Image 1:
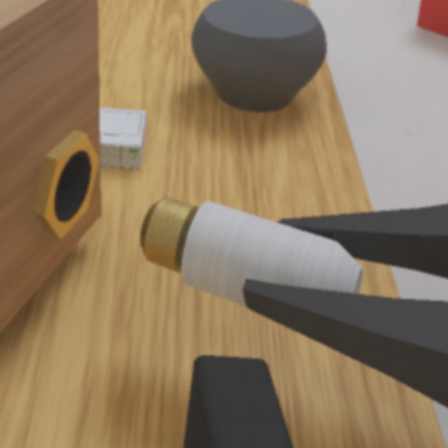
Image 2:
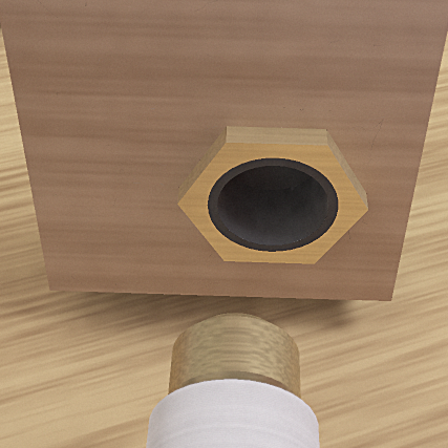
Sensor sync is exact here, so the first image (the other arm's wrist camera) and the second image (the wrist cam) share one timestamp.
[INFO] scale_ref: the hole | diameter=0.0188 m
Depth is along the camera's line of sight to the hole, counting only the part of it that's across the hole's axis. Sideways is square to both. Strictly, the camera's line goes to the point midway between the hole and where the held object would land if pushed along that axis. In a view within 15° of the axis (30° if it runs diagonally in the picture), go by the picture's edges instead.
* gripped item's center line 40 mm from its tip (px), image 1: (297, 277)
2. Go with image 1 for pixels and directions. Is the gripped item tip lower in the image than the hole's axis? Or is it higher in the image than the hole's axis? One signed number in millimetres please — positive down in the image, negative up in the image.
4
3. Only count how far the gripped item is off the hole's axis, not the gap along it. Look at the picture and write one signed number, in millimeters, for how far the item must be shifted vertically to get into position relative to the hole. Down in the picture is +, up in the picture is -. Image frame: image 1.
-4 mm
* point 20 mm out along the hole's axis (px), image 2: (273, 300)
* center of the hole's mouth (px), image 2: (272, 206)
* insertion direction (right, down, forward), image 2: [0.03, -0.64, 0.77]
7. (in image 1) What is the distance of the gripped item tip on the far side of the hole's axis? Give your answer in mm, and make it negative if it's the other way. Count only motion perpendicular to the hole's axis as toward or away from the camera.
-4
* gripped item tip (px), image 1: (149, 225)
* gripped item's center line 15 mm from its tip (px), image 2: (233, 435)
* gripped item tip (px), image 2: (236, 340)
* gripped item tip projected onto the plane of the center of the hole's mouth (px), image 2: (240, 205)
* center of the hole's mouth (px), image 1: (73, 186)
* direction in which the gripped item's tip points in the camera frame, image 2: [0.03, -0.64, 0.77]
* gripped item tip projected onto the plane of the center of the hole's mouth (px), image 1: (63, 195)
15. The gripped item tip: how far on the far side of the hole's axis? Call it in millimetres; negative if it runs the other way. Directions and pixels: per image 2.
0
